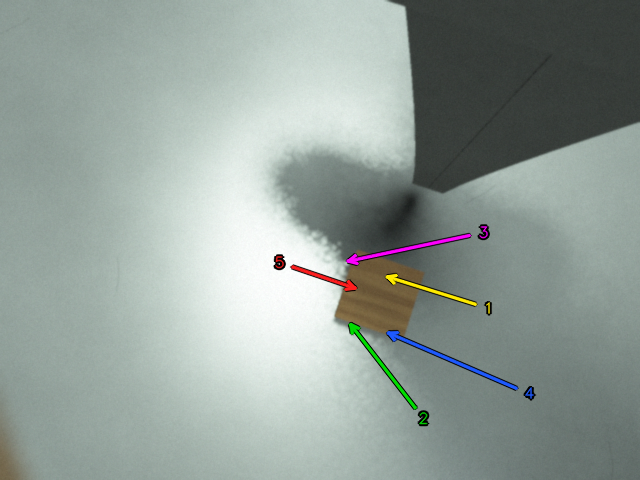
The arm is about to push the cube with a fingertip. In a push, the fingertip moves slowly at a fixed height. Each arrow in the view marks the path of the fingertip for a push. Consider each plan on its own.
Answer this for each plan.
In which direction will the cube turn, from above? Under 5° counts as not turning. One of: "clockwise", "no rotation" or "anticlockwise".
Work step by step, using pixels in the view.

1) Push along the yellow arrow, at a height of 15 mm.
Center of mass: [376, 295]
Path: [475, 304] to [387, 276]
Looking along the push, its line passes 6 mm right of the center of mass.
Pushing on the right turns it counterclockwise.
Answer: anticlockwise

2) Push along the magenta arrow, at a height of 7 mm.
Center of mass: [376, 295]
Path: [469, 235] to [348, 261]
Looking along the push, its line passes 12 mm right of the center of mass.
Pushing on the right turns it counterclockwise.
Answer: anticlockwise
